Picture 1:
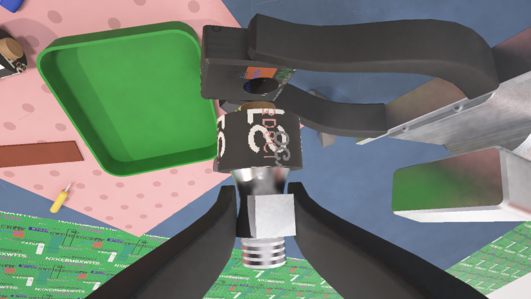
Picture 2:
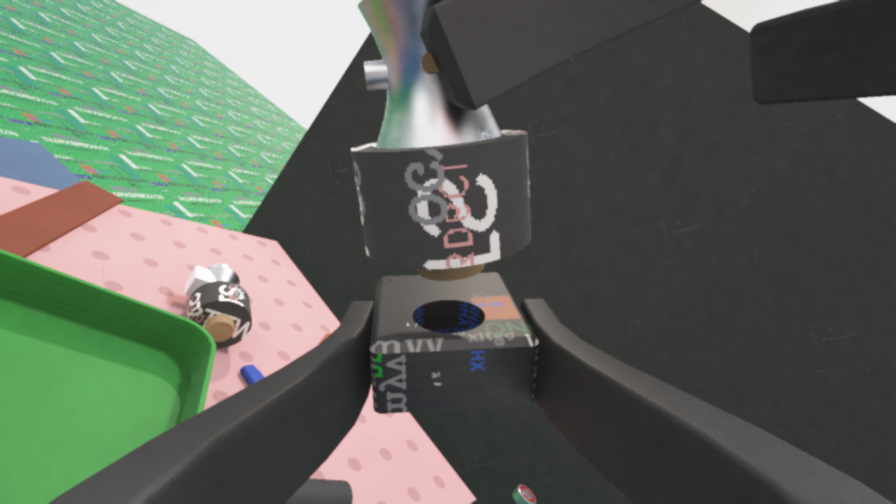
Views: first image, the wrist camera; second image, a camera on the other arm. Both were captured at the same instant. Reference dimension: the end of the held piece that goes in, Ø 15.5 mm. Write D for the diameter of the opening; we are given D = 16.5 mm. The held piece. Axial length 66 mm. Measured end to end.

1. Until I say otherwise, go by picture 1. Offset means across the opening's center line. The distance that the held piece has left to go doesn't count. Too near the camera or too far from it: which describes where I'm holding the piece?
Too near the camera.
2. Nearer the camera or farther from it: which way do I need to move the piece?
Farther from it.
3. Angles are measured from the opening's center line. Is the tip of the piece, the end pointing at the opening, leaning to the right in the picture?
Yes
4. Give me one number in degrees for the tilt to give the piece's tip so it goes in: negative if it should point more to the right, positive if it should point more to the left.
+3°
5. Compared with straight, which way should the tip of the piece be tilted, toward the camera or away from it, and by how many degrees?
Away from the camera, 5°
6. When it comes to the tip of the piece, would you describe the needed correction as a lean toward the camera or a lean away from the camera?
Away
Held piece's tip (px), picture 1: (257, 106)
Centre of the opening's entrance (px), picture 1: (261, 86)
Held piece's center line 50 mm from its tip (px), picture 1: (262, 222)
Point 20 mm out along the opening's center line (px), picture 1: (265, 127)
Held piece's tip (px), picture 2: (450, 268)
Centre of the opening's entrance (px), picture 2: (448, 315)
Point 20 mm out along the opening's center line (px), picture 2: (449, 230)
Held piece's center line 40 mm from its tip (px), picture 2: (433, 80)
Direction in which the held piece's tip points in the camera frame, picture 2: [0.09, 0.95, 0.30]
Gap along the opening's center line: 10.3 mm
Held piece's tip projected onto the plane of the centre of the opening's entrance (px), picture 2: (450, 310)
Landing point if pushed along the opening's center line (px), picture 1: (256, 85)
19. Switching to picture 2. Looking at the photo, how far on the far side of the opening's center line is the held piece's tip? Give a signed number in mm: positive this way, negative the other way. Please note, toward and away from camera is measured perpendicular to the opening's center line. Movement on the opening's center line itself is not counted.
2.6
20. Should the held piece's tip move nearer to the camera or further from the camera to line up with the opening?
Nearer
